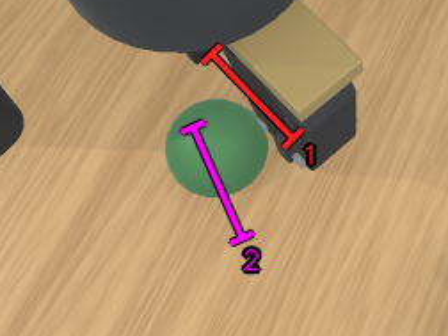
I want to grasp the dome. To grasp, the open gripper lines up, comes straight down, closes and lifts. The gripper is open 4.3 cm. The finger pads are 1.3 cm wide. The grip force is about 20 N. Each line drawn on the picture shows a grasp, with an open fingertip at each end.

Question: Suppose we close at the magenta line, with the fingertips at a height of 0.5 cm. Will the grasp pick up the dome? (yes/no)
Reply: no
